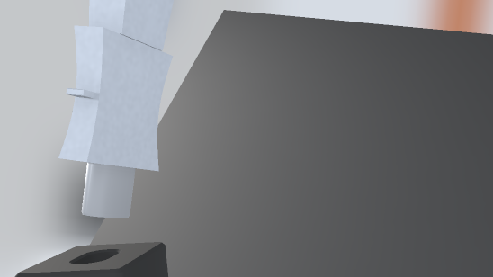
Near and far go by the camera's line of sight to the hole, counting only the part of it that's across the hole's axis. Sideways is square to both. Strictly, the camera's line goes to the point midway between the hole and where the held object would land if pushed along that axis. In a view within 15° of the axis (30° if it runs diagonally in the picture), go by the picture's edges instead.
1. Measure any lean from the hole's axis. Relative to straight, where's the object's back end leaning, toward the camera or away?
It's leaning away from the camera.
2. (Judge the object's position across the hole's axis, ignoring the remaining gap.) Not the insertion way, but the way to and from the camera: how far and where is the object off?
1.4 mm too close to the camera
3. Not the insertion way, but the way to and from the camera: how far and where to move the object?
1.4 mm farther from the camera
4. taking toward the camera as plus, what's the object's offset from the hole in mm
+1.4 mm
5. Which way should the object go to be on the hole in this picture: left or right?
left
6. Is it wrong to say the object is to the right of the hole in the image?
No
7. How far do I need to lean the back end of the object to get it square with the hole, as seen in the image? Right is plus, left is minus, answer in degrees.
-12°
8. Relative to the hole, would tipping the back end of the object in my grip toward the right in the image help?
No
